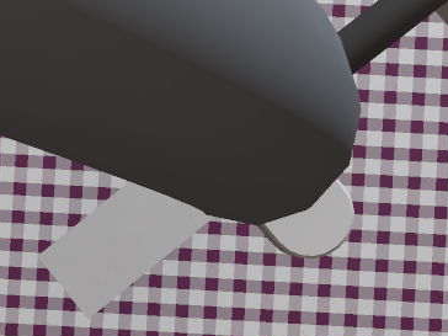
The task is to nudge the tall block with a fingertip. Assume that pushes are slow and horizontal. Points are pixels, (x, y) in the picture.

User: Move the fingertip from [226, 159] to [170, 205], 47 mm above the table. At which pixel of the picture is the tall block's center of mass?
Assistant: [128, 236]

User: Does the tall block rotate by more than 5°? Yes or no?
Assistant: No
